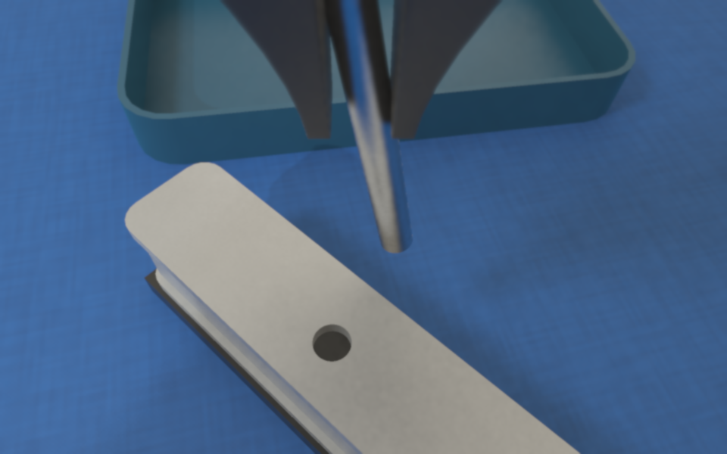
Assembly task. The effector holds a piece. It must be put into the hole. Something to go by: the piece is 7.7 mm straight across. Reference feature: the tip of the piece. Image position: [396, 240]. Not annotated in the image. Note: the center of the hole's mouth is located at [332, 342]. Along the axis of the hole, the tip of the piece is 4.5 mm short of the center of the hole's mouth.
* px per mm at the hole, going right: 4.6
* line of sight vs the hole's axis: 22 deg
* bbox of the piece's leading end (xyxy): [384, 230, 409, 251]
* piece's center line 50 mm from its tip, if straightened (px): [424, 66]
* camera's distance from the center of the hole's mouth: 11.7 cm
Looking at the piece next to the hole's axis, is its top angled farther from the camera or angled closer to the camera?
closer
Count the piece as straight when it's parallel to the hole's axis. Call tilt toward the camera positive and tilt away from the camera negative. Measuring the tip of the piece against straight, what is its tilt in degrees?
-2°
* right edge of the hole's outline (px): [351, 344]
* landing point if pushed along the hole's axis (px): [395, 251]
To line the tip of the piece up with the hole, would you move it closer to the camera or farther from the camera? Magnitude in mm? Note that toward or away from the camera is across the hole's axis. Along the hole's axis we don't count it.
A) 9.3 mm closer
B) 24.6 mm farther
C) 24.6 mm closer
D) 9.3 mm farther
C
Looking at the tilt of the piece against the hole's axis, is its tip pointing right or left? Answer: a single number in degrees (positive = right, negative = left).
11
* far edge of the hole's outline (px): [334, 324]
